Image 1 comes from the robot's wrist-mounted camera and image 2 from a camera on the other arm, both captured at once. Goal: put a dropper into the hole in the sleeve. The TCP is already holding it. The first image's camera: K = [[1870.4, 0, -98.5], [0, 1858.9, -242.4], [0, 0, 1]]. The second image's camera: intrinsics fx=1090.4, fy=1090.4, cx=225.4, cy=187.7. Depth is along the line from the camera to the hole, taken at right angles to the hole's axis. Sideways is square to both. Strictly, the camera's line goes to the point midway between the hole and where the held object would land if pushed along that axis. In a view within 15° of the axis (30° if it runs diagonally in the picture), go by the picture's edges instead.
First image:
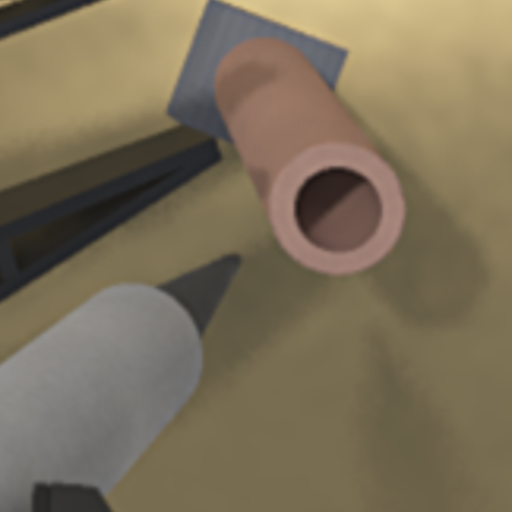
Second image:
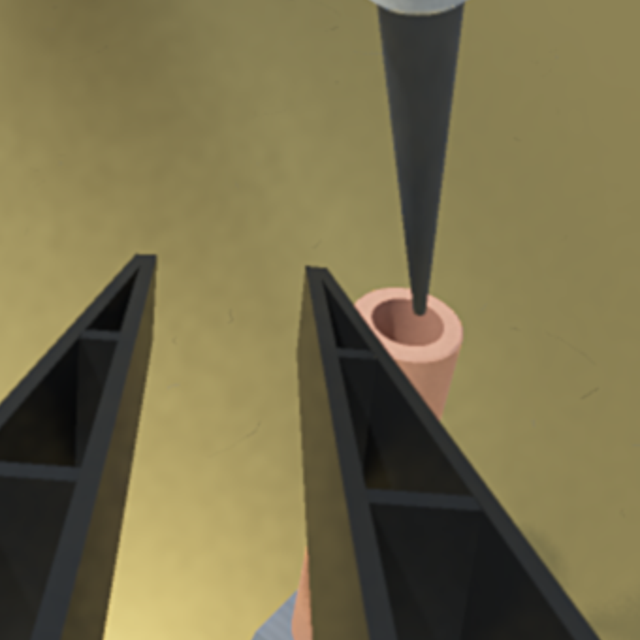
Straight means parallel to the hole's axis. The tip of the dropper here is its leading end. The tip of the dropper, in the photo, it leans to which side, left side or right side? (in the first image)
right

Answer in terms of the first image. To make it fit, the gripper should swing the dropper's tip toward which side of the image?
Left

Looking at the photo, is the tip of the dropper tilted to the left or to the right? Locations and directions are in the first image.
To the right.

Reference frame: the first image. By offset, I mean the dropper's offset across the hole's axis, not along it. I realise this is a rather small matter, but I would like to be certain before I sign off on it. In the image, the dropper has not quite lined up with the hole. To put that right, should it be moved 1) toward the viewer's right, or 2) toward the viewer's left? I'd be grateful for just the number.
1

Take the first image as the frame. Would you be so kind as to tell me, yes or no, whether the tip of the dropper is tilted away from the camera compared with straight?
Yes

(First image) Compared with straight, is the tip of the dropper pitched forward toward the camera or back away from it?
The tip is pitched back away from the camera.
